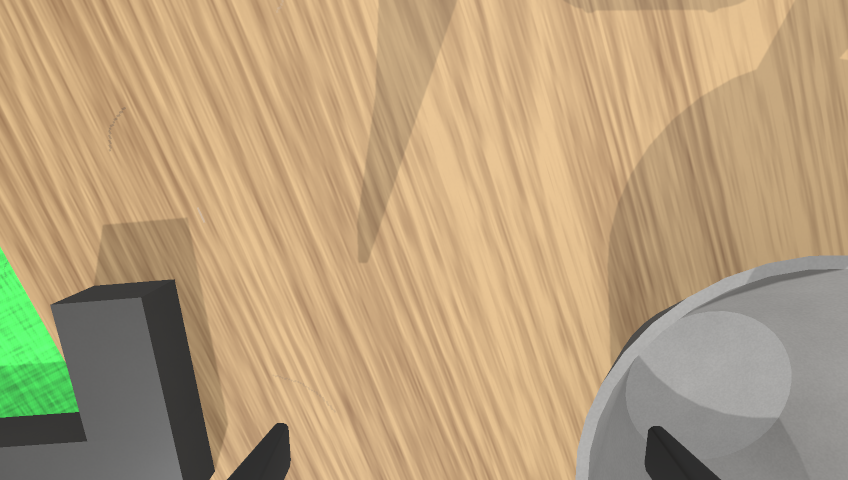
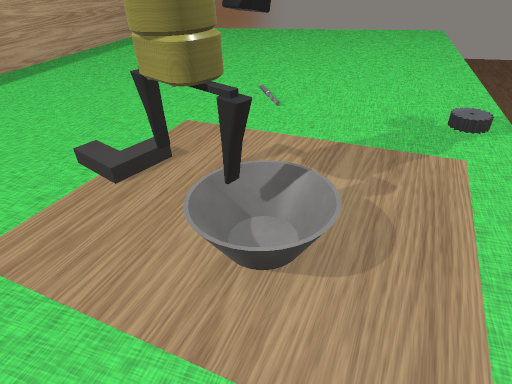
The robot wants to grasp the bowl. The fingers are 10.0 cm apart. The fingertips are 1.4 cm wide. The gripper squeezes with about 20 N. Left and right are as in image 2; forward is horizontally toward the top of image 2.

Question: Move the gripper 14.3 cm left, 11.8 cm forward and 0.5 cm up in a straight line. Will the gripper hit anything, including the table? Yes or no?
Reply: Yes
